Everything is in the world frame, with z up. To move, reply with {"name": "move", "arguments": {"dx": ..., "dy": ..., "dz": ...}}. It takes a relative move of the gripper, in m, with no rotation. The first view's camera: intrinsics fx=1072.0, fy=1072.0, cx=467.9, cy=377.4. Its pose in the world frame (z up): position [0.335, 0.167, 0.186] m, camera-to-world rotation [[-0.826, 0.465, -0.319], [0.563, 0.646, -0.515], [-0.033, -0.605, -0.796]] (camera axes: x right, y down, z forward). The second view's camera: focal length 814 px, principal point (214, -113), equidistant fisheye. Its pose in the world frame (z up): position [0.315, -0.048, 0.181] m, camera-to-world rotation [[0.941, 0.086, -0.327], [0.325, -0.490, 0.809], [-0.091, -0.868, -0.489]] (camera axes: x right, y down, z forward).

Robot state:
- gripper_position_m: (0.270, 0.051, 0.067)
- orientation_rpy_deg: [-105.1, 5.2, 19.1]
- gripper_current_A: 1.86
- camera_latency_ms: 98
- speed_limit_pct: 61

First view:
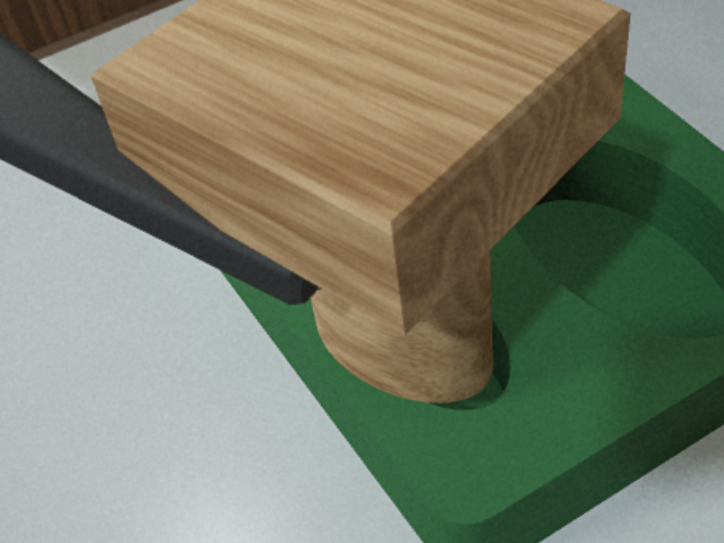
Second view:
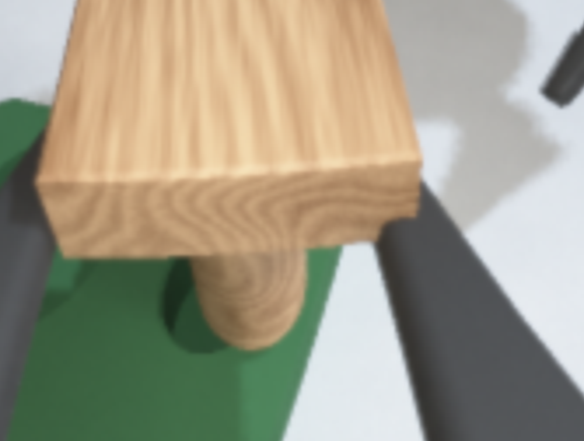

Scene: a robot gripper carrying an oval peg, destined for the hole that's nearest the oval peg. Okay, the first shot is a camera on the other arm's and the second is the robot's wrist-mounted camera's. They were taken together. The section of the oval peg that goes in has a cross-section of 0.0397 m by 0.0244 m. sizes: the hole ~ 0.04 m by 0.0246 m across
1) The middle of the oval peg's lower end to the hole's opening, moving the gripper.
{"name": "move", "arguments": {"dx": -0.007, "dy": 0.000, "dz": -0.004}}
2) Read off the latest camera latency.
98 ms
